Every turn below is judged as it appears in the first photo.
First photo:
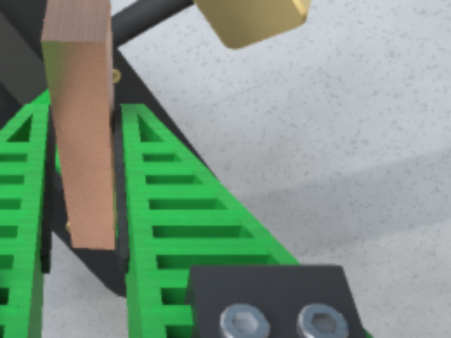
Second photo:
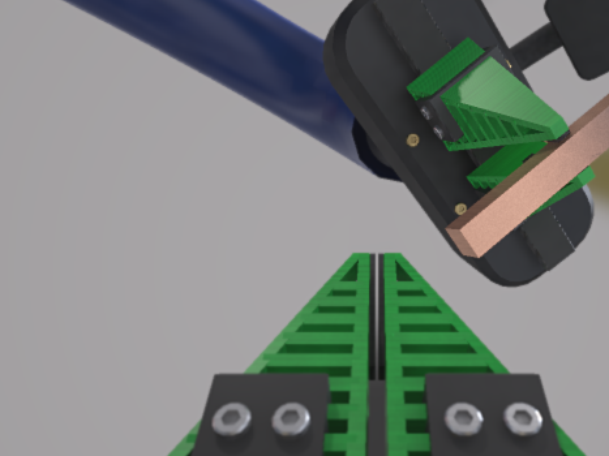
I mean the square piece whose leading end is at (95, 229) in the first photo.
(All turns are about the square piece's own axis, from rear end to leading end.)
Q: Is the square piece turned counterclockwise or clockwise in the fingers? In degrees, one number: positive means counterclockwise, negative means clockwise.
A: -5.0
